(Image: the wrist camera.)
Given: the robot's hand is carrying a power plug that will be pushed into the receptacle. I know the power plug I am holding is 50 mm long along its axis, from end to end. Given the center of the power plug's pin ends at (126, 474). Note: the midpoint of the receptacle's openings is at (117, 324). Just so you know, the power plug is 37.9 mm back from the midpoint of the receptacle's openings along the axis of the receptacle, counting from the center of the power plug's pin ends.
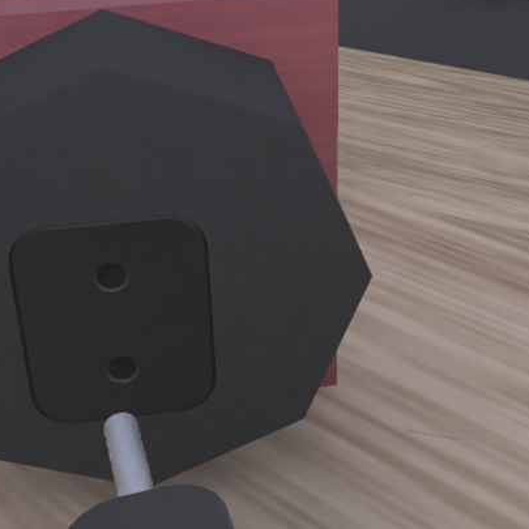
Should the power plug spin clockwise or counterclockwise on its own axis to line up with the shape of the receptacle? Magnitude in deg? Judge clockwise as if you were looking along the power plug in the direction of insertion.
0 degrees
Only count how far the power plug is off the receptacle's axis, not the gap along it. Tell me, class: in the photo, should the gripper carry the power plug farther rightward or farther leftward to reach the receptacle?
It should carry it farther leftward.
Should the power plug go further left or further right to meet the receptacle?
left
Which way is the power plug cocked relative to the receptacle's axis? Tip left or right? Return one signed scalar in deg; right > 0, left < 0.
-8
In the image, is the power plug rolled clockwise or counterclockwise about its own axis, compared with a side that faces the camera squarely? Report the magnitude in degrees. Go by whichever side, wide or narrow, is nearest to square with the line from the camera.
4 degrees clockwise
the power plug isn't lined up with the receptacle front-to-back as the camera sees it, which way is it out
forward, toward the camera
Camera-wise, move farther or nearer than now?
Farther
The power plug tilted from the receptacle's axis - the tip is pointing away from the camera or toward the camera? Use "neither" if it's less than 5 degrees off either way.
neither
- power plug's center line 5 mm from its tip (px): (132, 502)
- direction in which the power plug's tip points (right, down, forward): [-0.26, -0.48, 0.84]
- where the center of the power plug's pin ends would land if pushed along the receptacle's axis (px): (120, 314)
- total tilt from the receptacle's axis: 9 degrees
